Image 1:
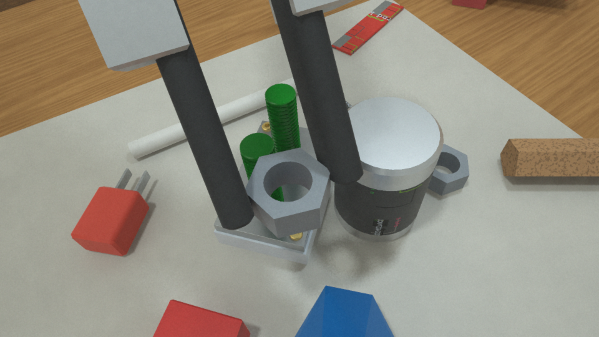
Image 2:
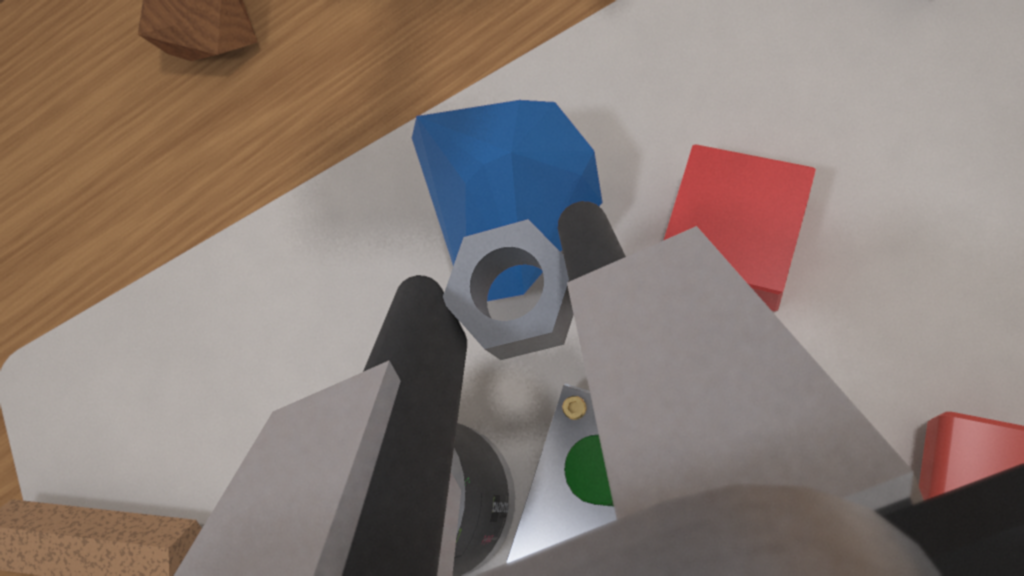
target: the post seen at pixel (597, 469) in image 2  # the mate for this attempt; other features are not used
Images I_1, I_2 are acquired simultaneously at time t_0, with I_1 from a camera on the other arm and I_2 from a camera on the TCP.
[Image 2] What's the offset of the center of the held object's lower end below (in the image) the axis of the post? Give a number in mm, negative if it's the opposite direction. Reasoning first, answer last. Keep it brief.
Leading end at (521, 299), post at (597, 469)
Gap along the axis ≈ 10.6 mm
Pushed straight on, it lands at (532, 309)
Its miss has a component of 161.4 px toward the top of the picture
Scale that way ≈ 4.3 px/mm
Offset = 161.4 / 4.3 = 37.5 mm
=> -37.5

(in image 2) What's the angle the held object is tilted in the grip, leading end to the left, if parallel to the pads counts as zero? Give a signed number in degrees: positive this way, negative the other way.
0
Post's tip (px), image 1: (256, 144)
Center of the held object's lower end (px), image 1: (290, 202)
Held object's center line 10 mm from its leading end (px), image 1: (288, 187)
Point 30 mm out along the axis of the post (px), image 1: (244, 93)
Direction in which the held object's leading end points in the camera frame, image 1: [0.06, 0.60, 0.80]
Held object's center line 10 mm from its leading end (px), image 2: (510, 287)
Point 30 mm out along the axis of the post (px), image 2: (573, 460)
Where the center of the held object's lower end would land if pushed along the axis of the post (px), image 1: (293, 216)
